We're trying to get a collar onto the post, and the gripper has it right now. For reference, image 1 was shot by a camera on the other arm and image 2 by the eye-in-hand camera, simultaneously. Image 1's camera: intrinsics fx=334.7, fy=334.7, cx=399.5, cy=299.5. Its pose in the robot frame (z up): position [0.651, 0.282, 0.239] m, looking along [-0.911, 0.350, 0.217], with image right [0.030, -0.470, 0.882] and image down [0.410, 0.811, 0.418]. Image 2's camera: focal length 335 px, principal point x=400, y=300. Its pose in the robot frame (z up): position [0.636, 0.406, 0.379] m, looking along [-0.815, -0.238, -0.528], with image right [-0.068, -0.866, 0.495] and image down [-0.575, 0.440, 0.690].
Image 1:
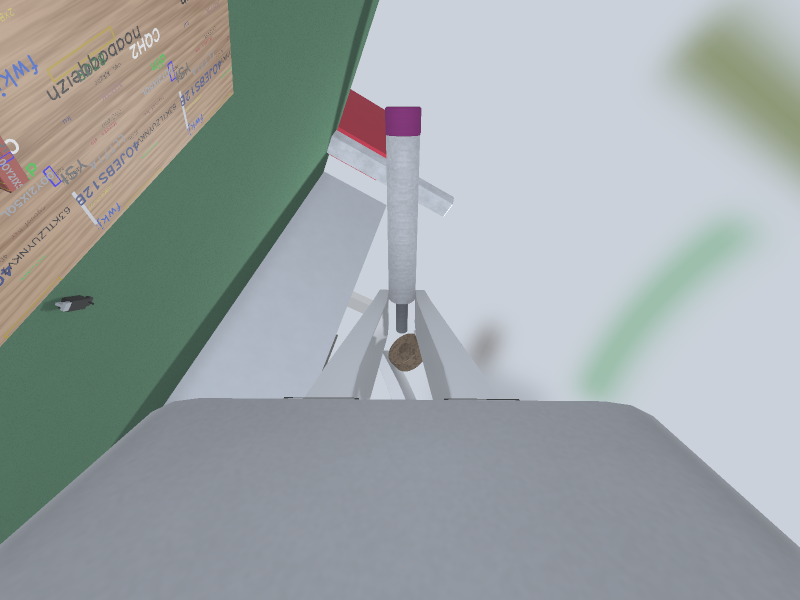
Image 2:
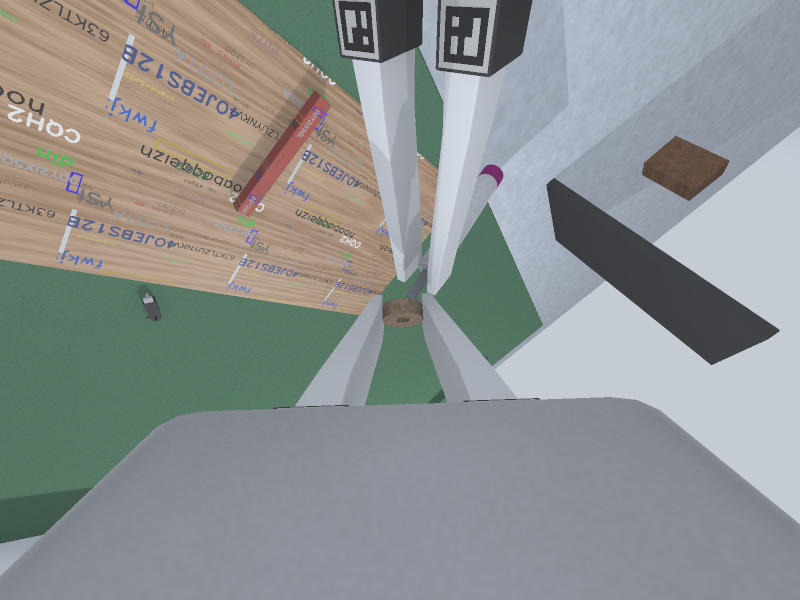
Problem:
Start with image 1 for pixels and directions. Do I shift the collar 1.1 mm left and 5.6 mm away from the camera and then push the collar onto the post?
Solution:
Not yet. Tilt the collar's tail end 32° left and 9° toward the camera, pivoting on its leading end. Then make that move, and push it straight on.

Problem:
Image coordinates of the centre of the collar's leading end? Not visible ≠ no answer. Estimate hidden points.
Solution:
x=403, y=347

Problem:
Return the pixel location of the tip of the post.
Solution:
x=401, y=331

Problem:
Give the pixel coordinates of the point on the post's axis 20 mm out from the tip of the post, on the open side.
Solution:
x=401, y=359

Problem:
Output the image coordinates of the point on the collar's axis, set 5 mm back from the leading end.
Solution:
x=408, y=353

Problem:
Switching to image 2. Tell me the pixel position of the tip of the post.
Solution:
x=409, y=300

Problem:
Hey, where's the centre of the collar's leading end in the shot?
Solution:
x=402, y=306

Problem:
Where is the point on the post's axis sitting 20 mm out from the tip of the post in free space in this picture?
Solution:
x=389, y=330

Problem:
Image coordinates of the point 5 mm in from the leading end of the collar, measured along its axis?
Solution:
x=402, y=315

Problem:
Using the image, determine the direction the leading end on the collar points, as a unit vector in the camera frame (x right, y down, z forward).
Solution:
[-0.03, -0.91, 0.41]

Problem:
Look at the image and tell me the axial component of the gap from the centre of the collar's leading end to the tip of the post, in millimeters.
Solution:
7.0 mm

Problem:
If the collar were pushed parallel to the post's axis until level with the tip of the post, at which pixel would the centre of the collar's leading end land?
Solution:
x=409, y=295

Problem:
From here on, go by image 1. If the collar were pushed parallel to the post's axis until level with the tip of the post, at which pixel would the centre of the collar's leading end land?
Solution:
x=403, y=337

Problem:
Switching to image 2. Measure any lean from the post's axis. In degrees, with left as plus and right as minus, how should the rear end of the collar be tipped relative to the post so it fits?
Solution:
+33°

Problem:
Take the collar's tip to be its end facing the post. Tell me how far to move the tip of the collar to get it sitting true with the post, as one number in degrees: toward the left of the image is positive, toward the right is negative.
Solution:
-33°

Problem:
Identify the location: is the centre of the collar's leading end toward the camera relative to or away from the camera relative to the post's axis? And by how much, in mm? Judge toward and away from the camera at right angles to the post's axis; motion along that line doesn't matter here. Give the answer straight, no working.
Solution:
toward, 5.6 mm
